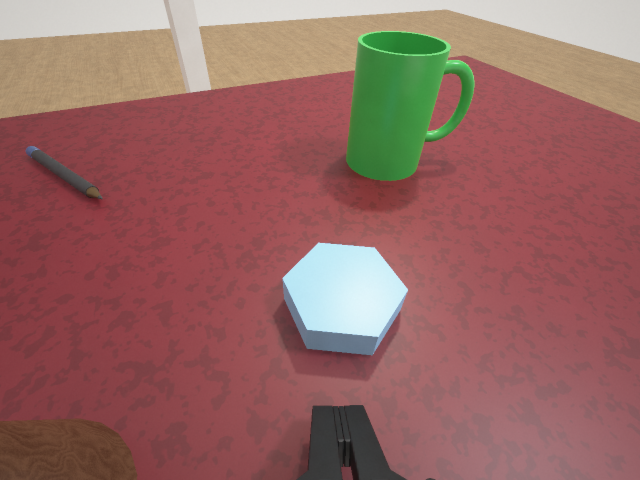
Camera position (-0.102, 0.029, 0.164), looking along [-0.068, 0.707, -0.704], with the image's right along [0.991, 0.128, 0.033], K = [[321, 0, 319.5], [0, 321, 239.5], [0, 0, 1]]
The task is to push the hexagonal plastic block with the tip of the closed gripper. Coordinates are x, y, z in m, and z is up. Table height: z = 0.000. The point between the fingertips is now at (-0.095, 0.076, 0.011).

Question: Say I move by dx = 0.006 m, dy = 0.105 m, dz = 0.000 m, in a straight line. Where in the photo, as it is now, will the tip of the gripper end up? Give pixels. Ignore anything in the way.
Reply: (360, 247)

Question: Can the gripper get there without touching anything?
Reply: No

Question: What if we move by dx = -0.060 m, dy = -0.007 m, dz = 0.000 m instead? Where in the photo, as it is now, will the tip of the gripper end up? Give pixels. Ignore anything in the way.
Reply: (198, 414)
